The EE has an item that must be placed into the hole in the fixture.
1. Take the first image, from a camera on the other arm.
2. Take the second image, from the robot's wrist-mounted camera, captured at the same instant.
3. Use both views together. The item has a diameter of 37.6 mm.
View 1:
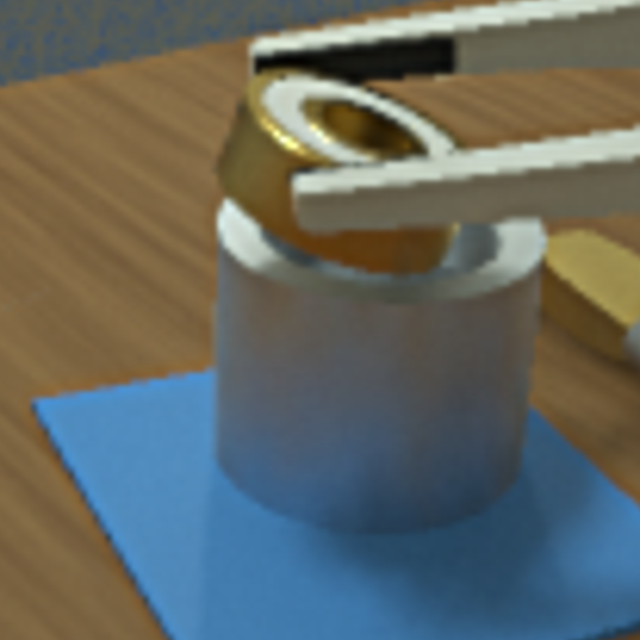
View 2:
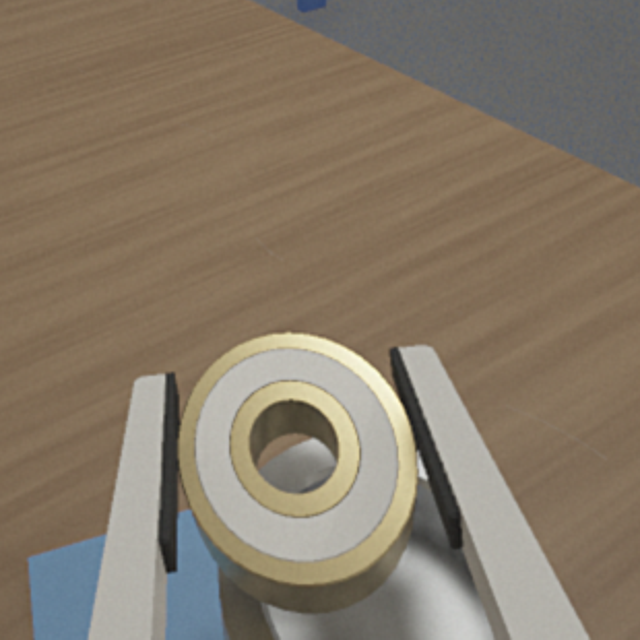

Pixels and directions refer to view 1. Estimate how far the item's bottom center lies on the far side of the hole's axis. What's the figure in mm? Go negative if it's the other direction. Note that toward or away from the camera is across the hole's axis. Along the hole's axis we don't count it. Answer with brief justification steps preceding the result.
View 1: bottom at (332, 206), hole at (382, 227)
View 2: bottom at (298, 478), hole at (381, 575)
Let g be the gap along the axis, d the offset away from view 1's camera, and s the offset to the right in view 1
s ≈ -7.9 mm
In view 1 it looks 2.5 mm out along the axis: 0.91 g + 0.42 d + 0.01 s = 2.5
In view 2 it looks -13.7 mm across the axis (right is positive): 1.0 d + 0.03 s = -13.7
Solving: g = 9.0 mm, d = -13.5 mm
So: -13.5

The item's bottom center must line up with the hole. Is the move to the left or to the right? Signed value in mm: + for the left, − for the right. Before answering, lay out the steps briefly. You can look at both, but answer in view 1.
Bottom at (332, 206), hole at (382, 227)
Gap along the axis ≈ 9.1 mm
Pushed straight in, it lands at (329, 261)
Its miss has a component of 50.4 px to the left
Scale that way ≈ 6.38 px/mm
Offset = 50.4 / 6.38 = 7.9 mm
So: -7.9

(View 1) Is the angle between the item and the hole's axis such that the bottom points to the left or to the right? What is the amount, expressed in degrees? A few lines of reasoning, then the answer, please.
Bottom at (332, 206)
10 mm back along its center line: (356, 149)
If it were straight, that would be at (335, 145)
The difference has a component of 20.5 px to the right
At about 6.71 px/mm, that's 20.5 / 6.71 = 3.1 mm
Its back end leans asin(3.1 / 10) = 18° that way, so its bottom points to the left
So: 18° left
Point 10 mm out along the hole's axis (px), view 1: (385, 169)
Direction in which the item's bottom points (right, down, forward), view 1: [-0.37, 0.88, 0.31]
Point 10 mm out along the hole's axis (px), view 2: (381, 533)
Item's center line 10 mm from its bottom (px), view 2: (294, 453)
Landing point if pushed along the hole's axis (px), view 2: (300, 515)
